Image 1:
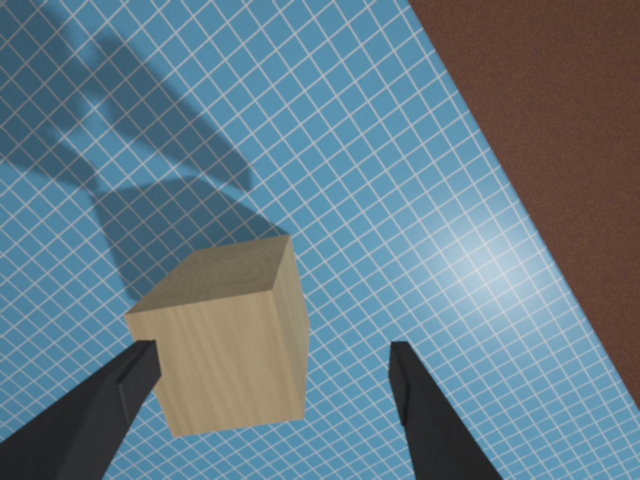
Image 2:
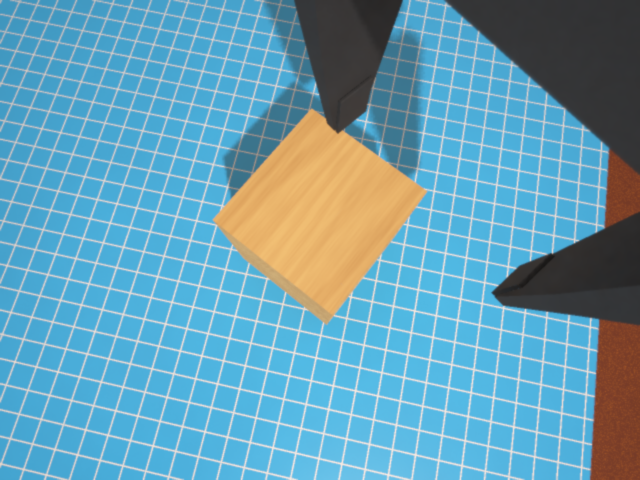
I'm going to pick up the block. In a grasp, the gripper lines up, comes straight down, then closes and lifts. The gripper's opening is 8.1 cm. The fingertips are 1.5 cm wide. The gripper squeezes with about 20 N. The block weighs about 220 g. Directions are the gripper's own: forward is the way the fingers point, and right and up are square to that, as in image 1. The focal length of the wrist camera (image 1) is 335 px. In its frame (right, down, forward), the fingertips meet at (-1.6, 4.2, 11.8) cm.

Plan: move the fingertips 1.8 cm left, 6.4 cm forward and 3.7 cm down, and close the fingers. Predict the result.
A finger hits the block on the way in.

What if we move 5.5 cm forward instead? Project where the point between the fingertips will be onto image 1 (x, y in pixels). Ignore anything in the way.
(288, 289)

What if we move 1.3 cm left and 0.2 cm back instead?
(235, 360)

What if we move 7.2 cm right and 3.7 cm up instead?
(495, 259)
